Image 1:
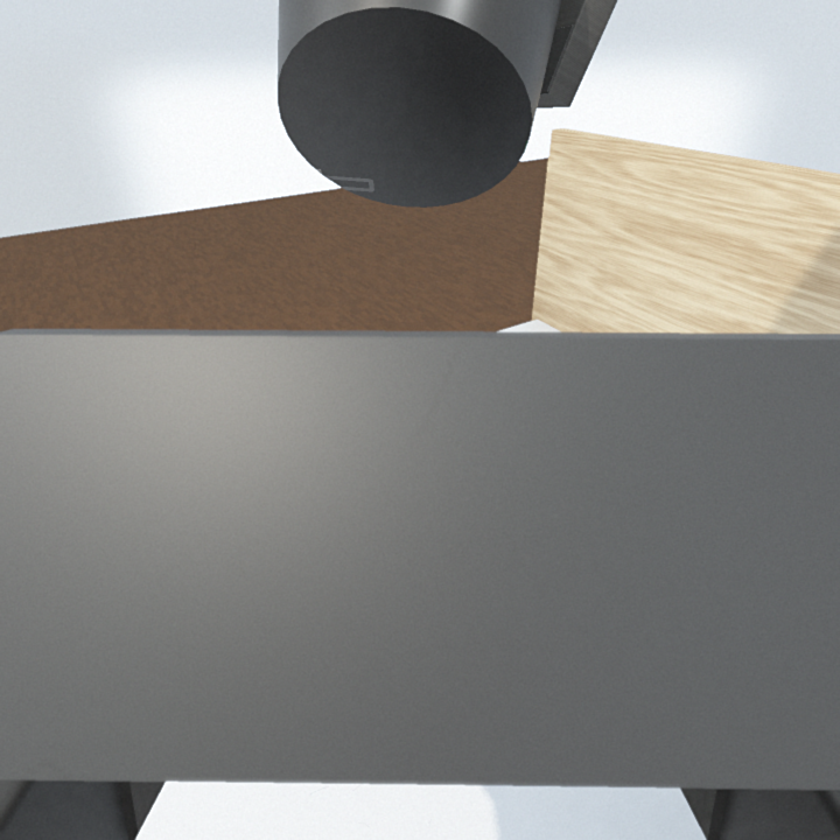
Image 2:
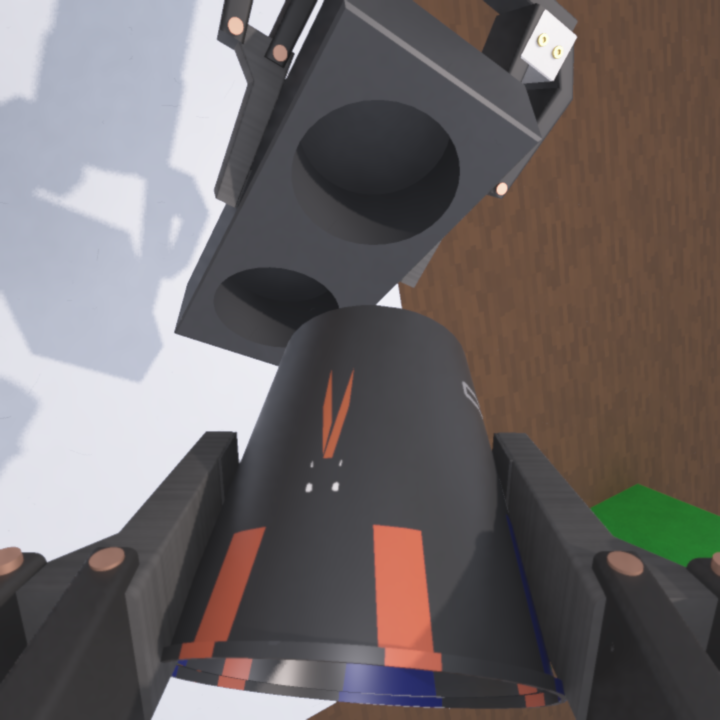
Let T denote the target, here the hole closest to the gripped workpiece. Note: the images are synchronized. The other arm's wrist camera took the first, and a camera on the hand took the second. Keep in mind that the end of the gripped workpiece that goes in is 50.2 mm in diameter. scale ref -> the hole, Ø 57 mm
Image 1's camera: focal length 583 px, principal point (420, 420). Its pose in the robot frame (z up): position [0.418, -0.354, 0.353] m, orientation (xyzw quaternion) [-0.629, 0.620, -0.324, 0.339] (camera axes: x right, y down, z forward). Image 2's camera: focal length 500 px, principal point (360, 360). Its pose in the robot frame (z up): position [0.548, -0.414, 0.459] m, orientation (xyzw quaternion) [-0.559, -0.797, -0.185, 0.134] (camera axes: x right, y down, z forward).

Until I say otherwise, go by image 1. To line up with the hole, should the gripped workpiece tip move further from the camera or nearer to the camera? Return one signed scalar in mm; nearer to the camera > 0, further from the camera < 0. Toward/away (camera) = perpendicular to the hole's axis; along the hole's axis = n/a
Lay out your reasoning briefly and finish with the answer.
Image 1: tip at (404, 127), hole at (425, 451)
Image 2: tip at (374, 367), hole at (375, 182)
Let g be the gap along the axis, d the offset away from image 1's camera, and s the offset to the right in image 1
s ≈ -4.4 mm
In image 1 it looks 64.6 mm out along the axis: 0.97 g - 0.26 d - 0.01 s = 64.6
In image 2 it looks 48.8 mm out along the axis: 0.6 g + 0.68 d - 0.43 s = 48.8
Solving: g = 68.8 mm, d = 8.3 mm
So: 8.3
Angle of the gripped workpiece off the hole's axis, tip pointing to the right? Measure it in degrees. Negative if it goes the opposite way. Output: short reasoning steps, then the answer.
Tip at (404, 127)
30 mm back along its center line: (418, 13)
If it were straight, that would be at (406, 17)
The difference has a component of 11.6 px to the right
At about 4.66 px/mm, that's 11.6 / 4.66 = 2.5 mm
Its rear end leans asin(2.5 / 30) = 5° that way, so its tip points to the left
So: -5
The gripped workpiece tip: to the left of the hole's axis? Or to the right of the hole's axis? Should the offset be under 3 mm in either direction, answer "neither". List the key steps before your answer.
Tip at (404, 127), hole at (425, 451)
Gap along the axis ≈ 69.0 mm
Pushed straight in, it lands at (397, 464)
Its miss has a component of 28.2 px to the left
Scale that way ≈ 6.39 px/mm
Offset = 28.2 / 6.39 = 4.4 mm
So: Left
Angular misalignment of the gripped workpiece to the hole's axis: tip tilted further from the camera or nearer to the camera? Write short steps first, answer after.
Tip at (404, 127)
30 mm back along its center line: (418, 13)
If it were straight, that would be at (406, 17)
The difference has a component of 4.3 px nearer to the camera
At about 4.51 px/mm, that's 4.3 / 4.51 = 1.0 mm
Its rear end leans asin(1.0 / 30) = 2° that way, so its tip points further from the camera
So: Further
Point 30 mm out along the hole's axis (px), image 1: (426, 276)
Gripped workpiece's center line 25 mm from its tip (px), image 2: (370, 447)
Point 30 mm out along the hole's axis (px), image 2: (376, 244)
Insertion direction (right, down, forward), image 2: [0.01, -0.83, 0.56]
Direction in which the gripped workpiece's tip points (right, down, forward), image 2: [0.06, -0.79, 0.61]
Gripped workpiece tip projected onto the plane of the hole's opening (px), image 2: (373, 205)
